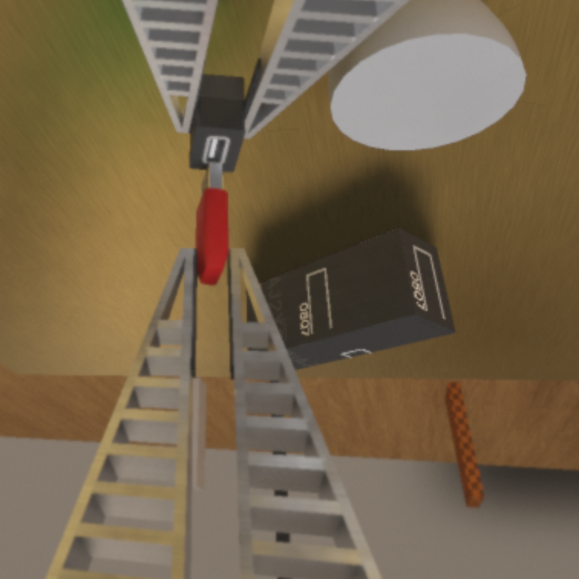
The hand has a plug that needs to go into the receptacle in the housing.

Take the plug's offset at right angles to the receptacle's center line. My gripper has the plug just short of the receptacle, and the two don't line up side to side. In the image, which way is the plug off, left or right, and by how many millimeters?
Left, 1 mm

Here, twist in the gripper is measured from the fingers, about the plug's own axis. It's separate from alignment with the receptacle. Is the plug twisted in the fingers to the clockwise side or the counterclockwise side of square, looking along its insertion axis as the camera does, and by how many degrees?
the clockwise side, 15 degrees

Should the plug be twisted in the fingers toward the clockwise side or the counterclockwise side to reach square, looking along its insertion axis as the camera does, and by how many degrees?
the counterclockwise side, 15 degrees

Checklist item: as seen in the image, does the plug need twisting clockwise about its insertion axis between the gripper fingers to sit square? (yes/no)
No

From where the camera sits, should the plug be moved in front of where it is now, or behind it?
in front

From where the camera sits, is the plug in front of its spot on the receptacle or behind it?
behind

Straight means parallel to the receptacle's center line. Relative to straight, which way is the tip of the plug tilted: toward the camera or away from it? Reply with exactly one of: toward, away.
away

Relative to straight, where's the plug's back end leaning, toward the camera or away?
It's leaning toward the camera.

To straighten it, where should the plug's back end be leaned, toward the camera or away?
It should be leaned away from the camera.
